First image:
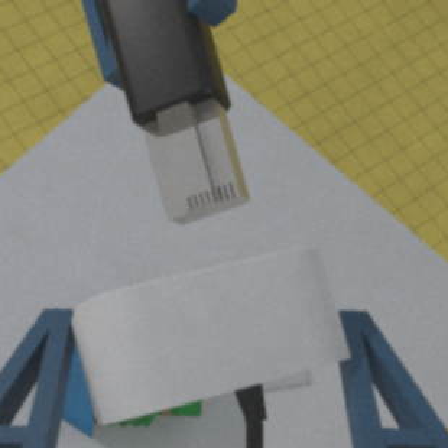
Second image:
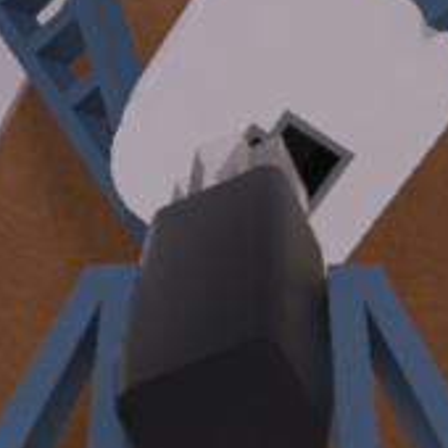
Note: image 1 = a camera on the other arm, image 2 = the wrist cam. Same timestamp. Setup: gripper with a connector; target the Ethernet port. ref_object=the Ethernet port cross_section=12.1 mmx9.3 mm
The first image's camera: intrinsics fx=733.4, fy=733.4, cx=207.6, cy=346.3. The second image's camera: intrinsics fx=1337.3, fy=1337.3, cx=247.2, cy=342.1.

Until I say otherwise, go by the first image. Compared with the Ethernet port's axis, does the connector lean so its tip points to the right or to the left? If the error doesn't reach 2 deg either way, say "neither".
neither
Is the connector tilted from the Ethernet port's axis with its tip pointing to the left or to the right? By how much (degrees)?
0 deg
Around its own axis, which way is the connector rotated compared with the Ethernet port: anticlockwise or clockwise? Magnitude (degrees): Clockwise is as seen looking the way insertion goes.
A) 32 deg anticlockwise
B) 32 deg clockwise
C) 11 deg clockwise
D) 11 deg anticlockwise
B
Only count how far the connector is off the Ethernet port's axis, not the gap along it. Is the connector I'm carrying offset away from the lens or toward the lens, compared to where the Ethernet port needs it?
It's offset toward the lens.
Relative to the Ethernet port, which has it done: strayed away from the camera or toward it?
toward
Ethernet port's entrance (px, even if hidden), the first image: x=219, y=283
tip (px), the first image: x=209, y=211
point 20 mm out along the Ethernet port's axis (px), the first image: x=187, y=162
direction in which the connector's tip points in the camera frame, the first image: [0.26, 0.96, -0.05]
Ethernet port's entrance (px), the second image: x=284, y=183
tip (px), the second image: x=241, y=185
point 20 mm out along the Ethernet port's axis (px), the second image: x=284, y=251
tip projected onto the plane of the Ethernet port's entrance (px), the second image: x=243, y=154
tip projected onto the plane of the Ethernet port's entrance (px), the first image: x=227, y=277
